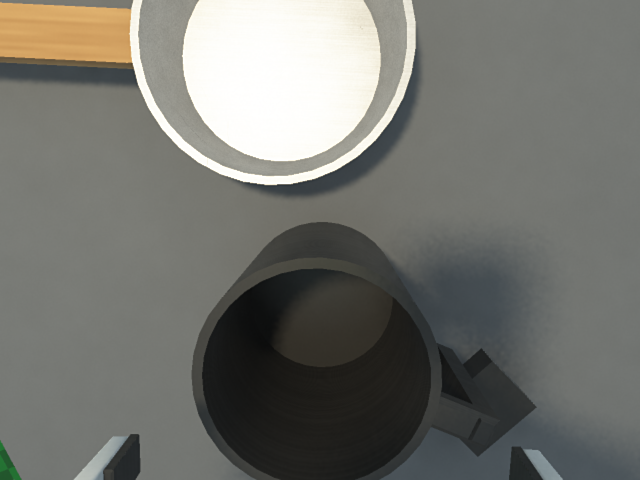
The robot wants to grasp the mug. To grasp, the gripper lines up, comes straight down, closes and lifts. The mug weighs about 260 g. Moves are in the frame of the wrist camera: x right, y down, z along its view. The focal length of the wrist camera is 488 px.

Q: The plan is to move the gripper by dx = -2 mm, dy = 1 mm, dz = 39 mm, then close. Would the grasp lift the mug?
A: No.
